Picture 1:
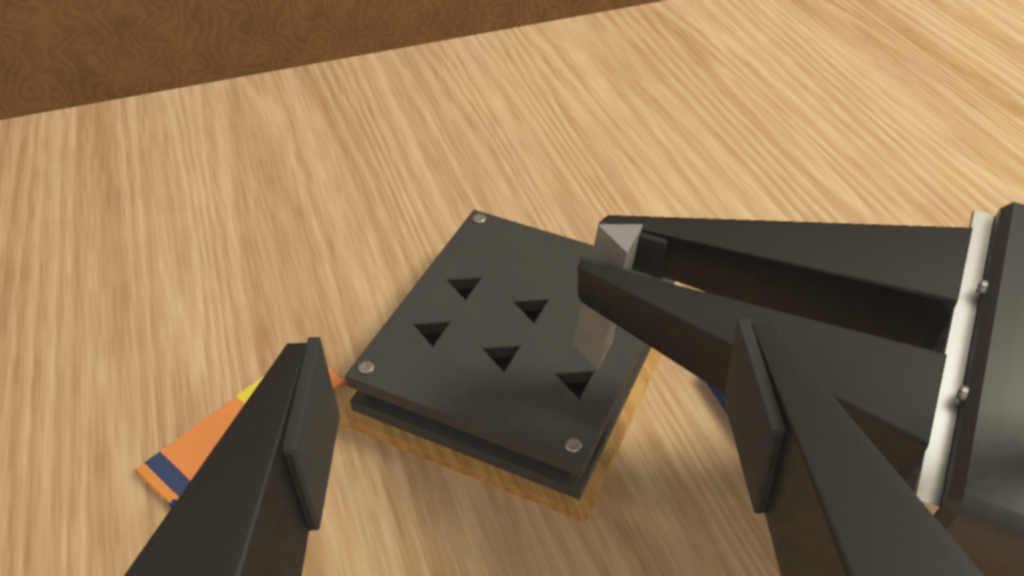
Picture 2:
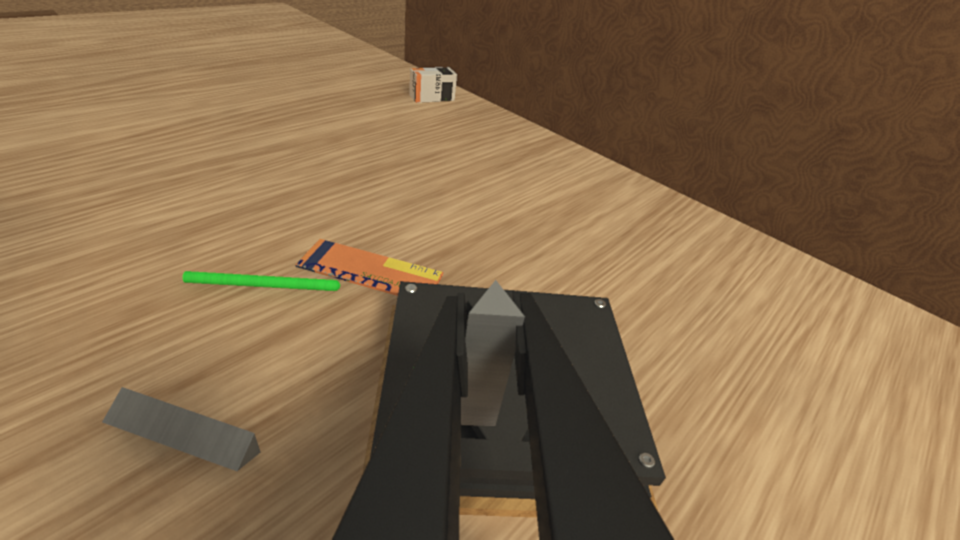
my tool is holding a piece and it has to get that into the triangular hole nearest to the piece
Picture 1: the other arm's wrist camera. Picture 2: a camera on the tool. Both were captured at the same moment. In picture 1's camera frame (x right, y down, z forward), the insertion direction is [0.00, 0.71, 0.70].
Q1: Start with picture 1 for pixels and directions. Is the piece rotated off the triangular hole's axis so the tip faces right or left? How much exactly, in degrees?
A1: Left, 5°
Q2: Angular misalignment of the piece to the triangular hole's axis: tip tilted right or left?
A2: Left
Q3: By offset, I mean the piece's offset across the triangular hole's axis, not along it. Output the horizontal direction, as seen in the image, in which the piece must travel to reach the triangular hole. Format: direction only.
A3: left
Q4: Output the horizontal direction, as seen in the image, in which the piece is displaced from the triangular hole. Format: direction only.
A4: right
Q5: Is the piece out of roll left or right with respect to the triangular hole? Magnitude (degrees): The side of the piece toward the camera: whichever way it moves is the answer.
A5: 0°
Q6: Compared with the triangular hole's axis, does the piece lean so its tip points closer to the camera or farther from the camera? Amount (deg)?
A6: Farther, 3°
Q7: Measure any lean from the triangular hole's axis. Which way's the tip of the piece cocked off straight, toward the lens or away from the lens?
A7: Away
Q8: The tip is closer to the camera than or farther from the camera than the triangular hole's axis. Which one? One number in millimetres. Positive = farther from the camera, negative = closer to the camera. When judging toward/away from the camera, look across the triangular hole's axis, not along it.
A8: -1
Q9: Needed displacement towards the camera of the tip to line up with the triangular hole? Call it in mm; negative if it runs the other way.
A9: -1
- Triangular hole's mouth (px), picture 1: [576, 380]
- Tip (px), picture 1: [594, 352]
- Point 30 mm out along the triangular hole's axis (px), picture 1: [580, 320]
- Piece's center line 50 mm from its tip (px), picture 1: [620, 244]
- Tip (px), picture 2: [474, 414]
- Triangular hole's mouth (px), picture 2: [466, 427]
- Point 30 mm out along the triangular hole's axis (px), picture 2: [476, 373]
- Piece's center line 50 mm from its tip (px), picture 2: [494, 314]
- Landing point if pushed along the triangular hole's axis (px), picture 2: [469, 441]
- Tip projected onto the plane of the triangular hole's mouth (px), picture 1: [591, 384]
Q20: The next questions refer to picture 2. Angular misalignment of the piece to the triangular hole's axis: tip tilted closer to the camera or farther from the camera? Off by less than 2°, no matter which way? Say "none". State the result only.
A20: Farther
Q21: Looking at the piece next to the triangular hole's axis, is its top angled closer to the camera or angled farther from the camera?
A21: Closer
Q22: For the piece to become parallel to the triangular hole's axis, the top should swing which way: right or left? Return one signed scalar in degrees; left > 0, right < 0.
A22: 0
